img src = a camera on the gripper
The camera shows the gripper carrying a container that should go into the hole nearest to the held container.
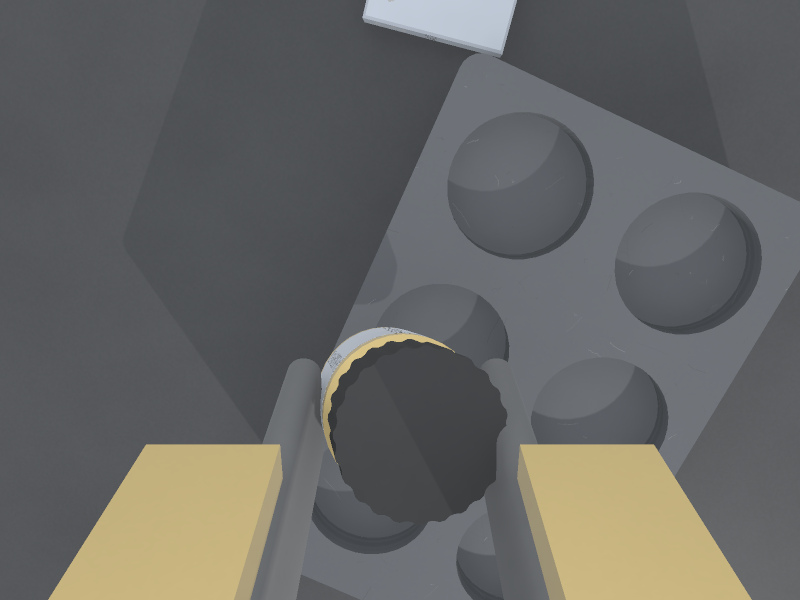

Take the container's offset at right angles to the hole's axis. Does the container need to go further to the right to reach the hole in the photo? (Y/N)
Y

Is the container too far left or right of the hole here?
left

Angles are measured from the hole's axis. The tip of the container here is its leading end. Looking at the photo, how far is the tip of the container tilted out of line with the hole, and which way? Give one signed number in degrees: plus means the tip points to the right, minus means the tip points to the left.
-11°

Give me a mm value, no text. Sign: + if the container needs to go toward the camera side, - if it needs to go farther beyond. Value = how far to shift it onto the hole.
6

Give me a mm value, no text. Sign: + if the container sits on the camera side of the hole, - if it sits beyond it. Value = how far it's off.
-6

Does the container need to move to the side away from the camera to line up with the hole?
No

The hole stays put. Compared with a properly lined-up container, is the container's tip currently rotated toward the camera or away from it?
The tip is rotated 13° away from the camera.

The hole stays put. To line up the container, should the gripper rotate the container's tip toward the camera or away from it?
Rotate the tip 13° toward the camera.
